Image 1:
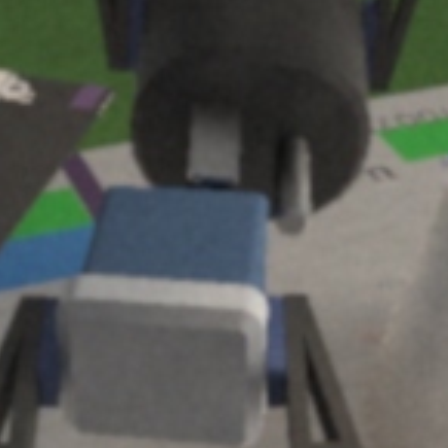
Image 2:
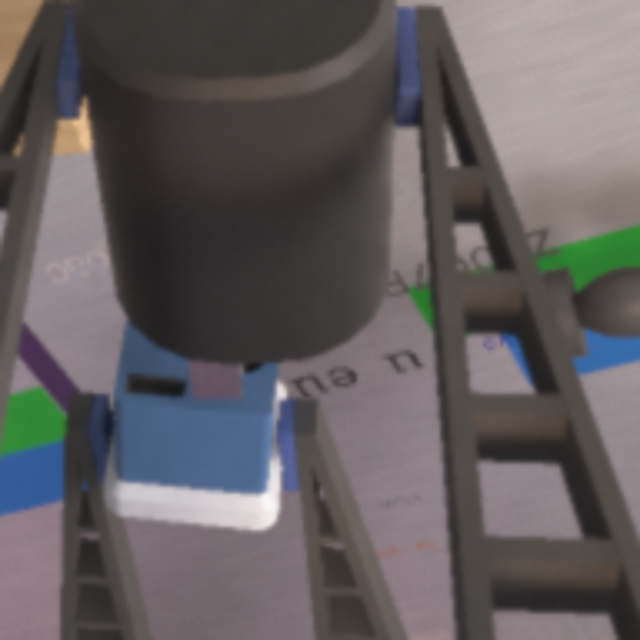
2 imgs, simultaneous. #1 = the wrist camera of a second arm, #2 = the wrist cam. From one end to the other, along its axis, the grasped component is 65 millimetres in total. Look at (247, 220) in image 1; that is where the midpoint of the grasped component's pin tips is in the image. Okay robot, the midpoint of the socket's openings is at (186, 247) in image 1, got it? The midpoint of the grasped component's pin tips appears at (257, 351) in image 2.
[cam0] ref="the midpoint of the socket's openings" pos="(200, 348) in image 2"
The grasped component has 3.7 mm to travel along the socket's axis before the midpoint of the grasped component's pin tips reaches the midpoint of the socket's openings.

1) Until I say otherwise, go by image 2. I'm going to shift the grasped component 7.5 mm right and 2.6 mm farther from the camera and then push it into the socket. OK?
Not yet. That move goes the wrong way. Tilt the grasped component's tail end 4° right, pivoting on its tip. Twist it 5° clockwise, as seen from its tail end. Shift the grasped component 7.5 mm left and 2.6 mm farther from the camera. Then push it straight in.
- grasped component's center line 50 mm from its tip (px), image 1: (251, 26)
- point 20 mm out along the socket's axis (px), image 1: (203, 162)
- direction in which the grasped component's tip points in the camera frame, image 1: [-0.05, 0.61, -0.79]
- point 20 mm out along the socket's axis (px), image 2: (203, 252)
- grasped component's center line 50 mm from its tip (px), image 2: (239, 84)
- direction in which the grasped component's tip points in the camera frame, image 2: [0.05, 0.76, 0.65]
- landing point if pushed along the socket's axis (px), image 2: (256, 368)
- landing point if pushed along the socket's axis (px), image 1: (245, 237)
